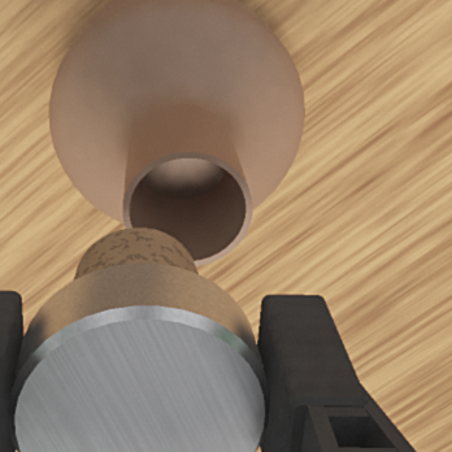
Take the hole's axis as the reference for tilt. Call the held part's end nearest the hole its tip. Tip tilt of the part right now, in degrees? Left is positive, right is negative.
+3°
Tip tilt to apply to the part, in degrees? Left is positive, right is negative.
-3°
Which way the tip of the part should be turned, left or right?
It should be turned to the right.
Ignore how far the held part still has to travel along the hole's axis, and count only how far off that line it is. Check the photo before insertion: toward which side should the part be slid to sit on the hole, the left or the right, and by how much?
The right, 9.9 mm
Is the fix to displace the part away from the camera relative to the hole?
Yes
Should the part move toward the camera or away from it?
away
